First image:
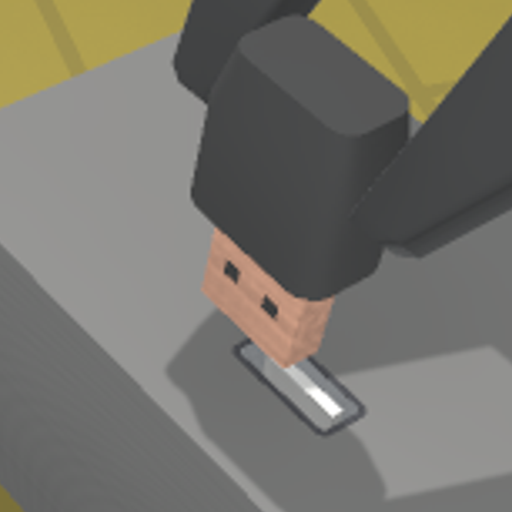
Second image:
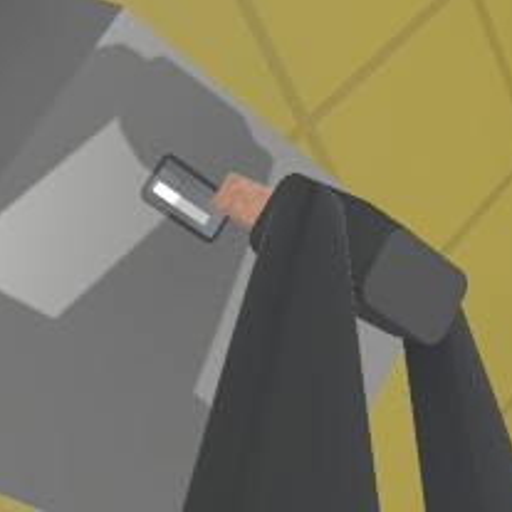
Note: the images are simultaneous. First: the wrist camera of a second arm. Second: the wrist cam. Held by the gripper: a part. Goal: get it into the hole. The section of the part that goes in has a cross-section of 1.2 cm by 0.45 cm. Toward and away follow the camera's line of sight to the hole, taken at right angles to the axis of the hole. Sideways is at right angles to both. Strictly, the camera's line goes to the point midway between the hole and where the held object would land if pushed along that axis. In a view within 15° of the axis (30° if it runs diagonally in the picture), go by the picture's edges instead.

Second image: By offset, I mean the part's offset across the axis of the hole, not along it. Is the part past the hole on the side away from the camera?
Yes
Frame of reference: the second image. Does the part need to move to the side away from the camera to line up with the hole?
No
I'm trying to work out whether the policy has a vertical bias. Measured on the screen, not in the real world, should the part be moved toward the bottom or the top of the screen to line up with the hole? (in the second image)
Bottom
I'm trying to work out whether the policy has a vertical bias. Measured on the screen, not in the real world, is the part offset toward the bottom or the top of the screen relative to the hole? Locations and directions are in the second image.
Top
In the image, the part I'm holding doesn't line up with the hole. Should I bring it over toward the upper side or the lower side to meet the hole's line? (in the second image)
lower
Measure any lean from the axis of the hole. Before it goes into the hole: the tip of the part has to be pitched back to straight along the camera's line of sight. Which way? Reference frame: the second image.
Toward the lens
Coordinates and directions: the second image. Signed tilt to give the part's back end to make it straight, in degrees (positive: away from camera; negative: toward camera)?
+2°
